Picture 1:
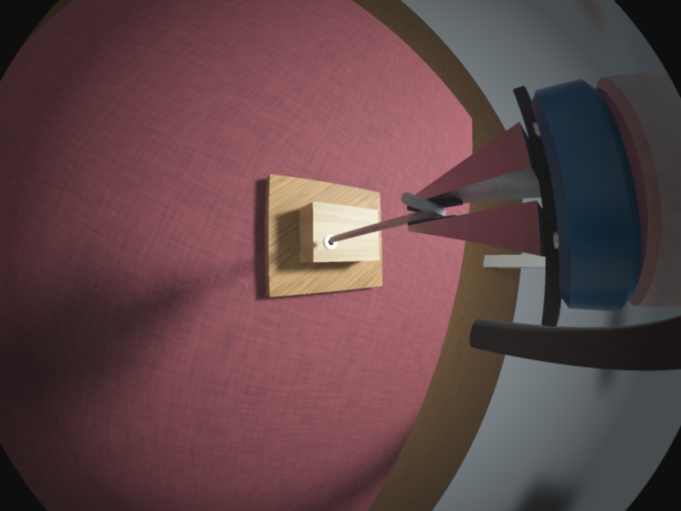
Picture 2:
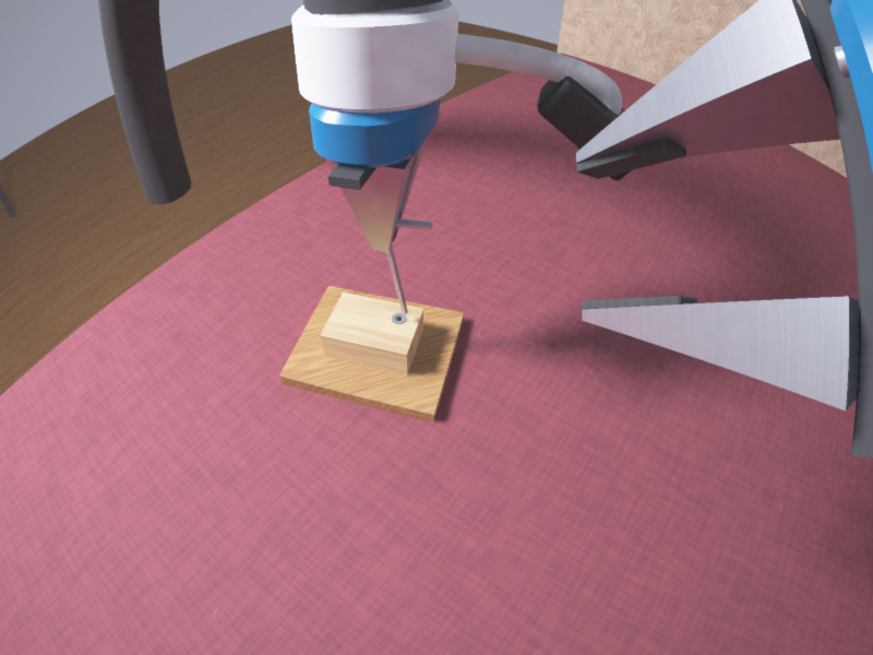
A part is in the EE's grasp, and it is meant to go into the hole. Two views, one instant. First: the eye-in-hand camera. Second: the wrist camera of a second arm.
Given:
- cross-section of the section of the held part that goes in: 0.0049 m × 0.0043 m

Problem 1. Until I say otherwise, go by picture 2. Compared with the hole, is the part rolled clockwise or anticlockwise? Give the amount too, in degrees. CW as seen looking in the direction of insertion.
Hard to tell from this view: somewhere between 7 deg clockwise and 30 deg anticlockwise. I'd look again from closer, or from another side.
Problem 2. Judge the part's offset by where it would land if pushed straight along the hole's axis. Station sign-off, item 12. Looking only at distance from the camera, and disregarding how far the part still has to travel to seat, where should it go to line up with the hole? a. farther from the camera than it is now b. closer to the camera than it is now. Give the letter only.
a
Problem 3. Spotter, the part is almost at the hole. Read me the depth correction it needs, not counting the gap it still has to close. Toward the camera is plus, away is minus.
-2.2 mm
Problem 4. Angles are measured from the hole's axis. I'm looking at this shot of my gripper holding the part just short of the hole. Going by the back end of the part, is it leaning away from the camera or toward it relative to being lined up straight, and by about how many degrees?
Toward the camera, 3°
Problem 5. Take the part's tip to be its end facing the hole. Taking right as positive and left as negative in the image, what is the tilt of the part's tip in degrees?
8°
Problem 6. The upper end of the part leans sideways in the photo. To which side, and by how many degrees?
Left, 8°
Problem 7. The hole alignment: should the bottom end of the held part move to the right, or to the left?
Left
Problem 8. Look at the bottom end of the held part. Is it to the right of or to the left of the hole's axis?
Right
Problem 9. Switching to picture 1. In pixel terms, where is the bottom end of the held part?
(331, 239)
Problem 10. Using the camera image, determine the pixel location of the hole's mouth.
(331, 241)
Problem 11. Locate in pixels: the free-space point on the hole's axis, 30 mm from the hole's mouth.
(355, 238)
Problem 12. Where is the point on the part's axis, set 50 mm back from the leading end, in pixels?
(386, 224)
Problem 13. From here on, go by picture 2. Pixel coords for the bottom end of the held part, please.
(405, 312)
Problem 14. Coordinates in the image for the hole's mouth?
(398, 318)
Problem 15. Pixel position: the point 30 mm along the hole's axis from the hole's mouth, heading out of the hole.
(397, 287)
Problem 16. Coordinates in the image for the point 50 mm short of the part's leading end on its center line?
(392, 261)
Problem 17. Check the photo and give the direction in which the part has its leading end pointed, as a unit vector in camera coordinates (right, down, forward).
[0.11, 0.60, 0.79]
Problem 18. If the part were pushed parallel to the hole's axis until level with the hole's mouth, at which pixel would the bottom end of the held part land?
(405, 320)
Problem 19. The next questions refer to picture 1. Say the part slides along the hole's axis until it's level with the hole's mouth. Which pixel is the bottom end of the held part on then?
(325, 240)
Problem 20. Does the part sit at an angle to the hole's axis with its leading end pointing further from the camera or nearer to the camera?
Nearer
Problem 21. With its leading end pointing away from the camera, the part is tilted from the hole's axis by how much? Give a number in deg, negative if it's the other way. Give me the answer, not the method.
-8
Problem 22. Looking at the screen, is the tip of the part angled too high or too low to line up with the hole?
Too low
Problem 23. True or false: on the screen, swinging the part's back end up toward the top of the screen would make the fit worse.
True
